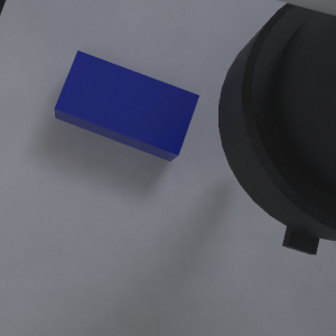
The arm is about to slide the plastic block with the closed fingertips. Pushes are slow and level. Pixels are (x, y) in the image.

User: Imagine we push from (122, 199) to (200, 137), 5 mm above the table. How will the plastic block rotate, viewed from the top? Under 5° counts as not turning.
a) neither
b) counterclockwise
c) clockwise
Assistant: b

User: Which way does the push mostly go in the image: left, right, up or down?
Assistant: right
